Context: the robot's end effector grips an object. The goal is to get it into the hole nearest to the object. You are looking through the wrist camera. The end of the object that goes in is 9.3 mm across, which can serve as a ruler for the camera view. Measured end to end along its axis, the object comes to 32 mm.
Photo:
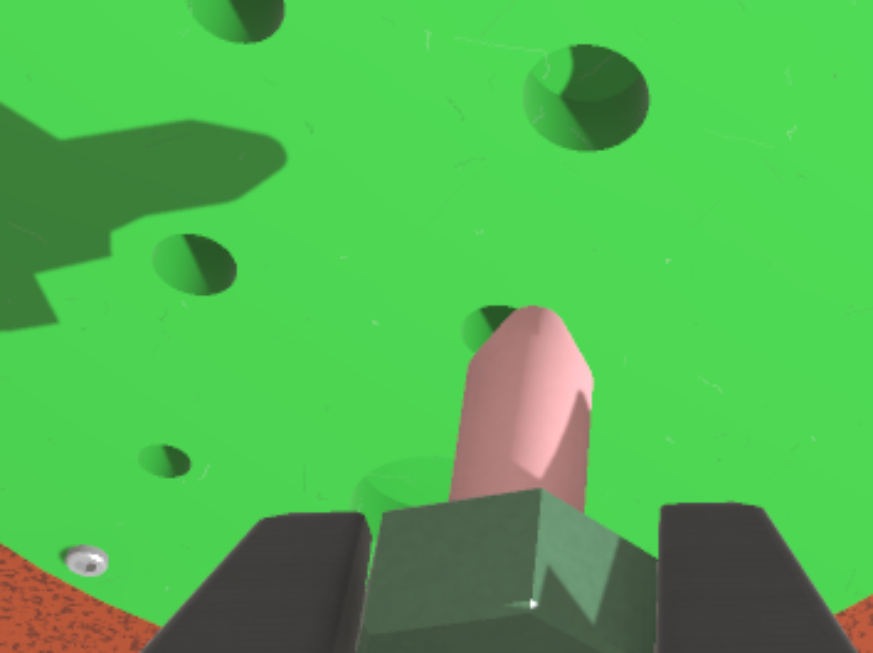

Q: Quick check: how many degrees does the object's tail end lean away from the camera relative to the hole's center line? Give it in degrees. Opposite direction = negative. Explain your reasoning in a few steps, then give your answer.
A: If it were straight, the object would be seen about 44° from end-on
It's seen about 45° from end-on
Its tail end leans 45 - 44 = 1° further from the camera, so its tip points nearer to the camera
So: +1
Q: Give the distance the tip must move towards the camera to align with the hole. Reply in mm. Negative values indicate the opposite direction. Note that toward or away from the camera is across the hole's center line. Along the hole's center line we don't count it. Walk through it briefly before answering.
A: Tip at [535, 326], hole at [586, 99]
Gap along the axis ≈ 27.7 mm
Pushed straight in, it lands at [542, 111]
Its miss has a component of 13.8 px further from the camera
Scale that way ≈ 9.42 px/mm
Offset = 13.8 / 9.42 = 1.5 mm
So: +1.5
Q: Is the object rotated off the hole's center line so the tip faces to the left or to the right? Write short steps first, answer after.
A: Tip at [535, 326]
20 mm back along its center line: [513, 536]
If it were straight, that would be at [528, 532]
The difference has a component of 15.0 px to the left
At about 14.98 px/mm, that's 15.0 / 14.98 = 1.0 mm
Its tail end leans asin(1.0 / 20) = 3° that way, so its tip points to the right
So: Right
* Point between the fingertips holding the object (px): [514, 522]
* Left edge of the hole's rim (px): [522, 97]
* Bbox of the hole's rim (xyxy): [522, 44, 649, 151]
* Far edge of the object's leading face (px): [535, 346]
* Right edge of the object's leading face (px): [564, 328]
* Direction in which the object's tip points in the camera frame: [-0.01, -0.76, 0.65]
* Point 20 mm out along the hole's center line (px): [586, 247]
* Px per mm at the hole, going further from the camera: 9.5
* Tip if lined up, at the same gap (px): [586, 313]
